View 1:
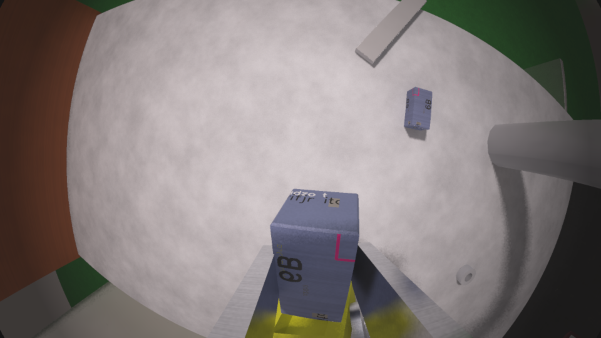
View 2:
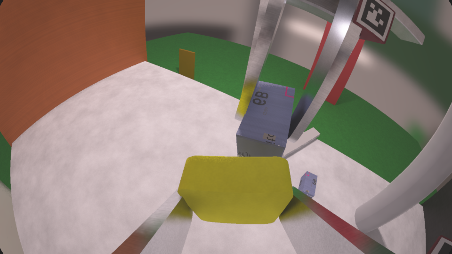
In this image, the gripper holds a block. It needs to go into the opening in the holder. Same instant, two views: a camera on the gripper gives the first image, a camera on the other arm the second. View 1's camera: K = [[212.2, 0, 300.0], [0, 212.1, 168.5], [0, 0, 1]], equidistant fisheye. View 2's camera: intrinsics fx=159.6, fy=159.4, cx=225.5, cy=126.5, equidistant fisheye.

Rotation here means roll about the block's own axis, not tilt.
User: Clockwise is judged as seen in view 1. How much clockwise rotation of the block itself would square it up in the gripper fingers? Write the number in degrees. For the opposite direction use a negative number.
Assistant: -13
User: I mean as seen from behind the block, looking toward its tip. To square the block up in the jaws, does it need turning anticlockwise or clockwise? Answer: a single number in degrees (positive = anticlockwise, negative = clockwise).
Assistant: 13
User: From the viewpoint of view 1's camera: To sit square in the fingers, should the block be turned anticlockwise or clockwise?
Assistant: Anticlockwise
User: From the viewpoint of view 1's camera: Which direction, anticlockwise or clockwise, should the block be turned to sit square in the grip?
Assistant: Anticlockwise
